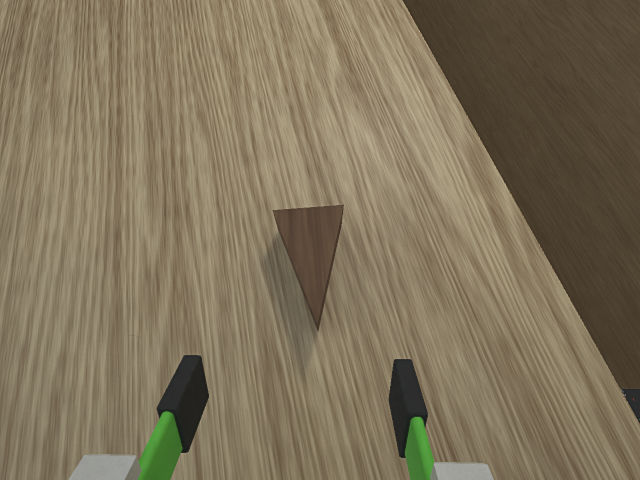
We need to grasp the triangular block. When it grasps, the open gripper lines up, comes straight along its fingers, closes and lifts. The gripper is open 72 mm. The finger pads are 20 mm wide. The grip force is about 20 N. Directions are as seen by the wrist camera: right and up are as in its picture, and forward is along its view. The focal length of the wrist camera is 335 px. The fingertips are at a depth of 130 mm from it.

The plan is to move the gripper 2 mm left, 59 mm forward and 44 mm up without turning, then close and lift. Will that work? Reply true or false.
true

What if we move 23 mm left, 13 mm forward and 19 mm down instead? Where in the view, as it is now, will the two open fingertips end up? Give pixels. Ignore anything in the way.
(163, 409) and (331, 413)

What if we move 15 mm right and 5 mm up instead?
(243, 362) and (429, 366)

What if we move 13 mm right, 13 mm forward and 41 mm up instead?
(246, 269) and (414, 272)

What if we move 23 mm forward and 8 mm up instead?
(222, 339) and (380, 342)
